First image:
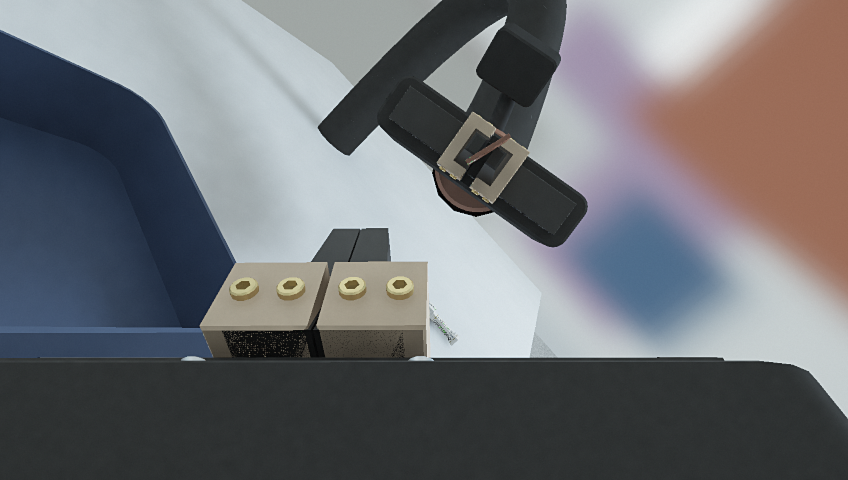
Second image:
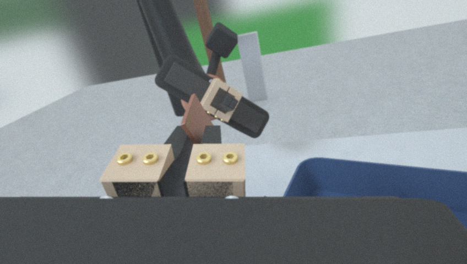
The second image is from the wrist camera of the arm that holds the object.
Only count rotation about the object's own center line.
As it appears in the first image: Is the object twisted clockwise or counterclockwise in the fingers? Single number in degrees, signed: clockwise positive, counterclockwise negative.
23.5
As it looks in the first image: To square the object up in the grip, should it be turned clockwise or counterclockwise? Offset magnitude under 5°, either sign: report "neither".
Counterclockwise
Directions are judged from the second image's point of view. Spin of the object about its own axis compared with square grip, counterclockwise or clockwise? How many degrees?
Counterclockwise, 23.5°
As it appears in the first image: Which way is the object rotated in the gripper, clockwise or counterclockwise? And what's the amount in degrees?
Clockwise, 23.5°
